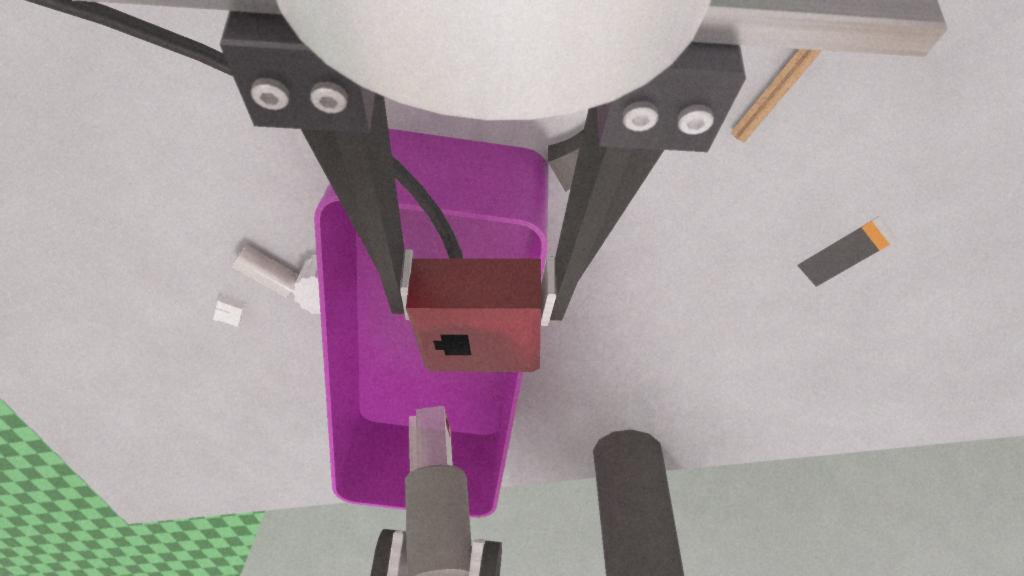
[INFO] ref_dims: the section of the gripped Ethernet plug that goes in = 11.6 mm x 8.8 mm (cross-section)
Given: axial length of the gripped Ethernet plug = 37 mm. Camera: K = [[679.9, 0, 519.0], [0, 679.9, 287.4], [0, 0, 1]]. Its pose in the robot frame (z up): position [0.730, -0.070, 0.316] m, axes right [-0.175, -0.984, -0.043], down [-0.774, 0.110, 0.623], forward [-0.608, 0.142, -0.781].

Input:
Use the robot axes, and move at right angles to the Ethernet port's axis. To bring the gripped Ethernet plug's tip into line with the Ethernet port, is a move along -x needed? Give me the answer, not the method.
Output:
Yes

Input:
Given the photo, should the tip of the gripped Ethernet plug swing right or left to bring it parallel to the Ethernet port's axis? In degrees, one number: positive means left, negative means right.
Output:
-7

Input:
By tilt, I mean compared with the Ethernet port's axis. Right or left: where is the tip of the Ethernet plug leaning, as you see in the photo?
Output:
left

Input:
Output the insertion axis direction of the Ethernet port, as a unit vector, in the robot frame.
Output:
[0.34, -0.03, -0.94]

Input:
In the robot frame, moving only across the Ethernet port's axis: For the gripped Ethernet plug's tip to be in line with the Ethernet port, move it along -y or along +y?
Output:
-y

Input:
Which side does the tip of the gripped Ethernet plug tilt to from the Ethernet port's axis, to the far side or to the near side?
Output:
Far side

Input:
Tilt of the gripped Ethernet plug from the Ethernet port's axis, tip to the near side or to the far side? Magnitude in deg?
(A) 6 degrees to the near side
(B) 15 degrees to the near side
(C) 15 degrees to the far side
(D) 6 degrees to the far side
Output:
D

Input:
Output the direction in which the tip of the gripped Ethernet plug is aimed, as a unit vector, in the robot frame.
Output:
[0.28, 0.11, -0.95]

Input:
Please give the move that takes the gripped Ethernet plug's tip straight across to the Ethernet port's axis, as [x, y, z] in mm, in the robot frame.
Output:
[-0.9, -4.2, -0.2]

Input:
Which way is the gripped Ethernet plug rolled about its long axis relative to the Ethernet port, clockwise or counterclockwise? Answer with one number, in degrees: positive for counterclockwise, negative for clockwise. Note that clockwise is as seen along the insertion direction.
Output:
1
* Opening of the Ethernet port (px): [456, 345]
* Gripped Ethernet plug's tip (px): [433, 417]
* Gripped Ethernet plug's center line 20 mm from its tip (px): [437, 499]
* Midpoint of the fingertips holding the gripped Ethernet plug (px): [442, 535]
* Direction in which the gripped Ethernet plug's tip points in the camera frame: [-0.12, -0.80, 0.59]
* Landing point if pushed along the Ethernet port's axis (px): [439, 344]
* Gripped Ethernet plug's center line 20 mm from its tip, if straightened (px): [426, 502]
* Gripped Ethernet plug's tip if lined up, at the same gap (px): [451, 418]
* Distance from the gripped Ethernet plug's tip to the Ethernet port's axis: 4 mm
